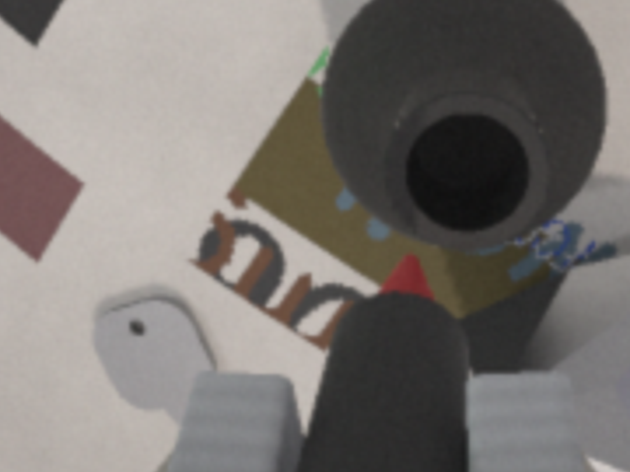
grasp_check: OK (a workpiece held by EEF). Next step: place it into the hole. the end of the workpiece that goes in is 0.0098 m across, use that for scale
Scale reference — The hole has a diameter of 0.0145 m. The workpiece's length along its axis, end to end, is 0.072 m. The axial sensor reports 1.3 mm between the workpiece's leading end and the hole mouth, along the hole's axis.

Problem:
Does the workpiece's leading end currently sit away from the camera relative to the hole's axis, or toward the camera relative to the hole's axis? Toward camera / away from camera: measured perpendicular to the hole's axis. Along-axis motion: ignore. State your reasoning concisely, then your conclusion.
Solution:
Tip at [410, 261], hole at [467, 173]
Gap along the axis ≈ 1.3 mm
Pushed straight in, it lands at [411, 258]
Its miss has a component of 88.5 px away from the camera
Scale that way ≈ 8.04 px/mm
Offset = 88.5 / 8.04 = 11.0 mm
=> Away
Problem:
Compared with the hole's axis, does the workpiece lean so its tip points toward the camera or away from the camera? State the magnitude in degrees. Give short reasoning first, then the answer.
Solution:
Tip at [410, 261]
30 mm back along its center line: [393, 395]
If it were straight, that would be at [394, 370]
The difference has a component of 25.9 px away from the camera
At about 9.89 px/mm, that's 25.9 / 9.89 = 2.6 mm
Its tail end leans asin(2.6 / 30) = 5° that way, so its tip points toward the camera
=> Toward, 5°
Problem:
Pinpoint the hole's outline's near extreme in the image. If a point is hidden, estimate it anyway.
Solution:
[471, 112]
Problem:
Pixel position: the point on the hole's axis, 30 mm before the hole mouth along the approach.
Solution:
[472, 254]
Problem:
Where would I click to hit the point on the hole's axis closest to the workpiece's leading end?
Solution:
[467, 175]
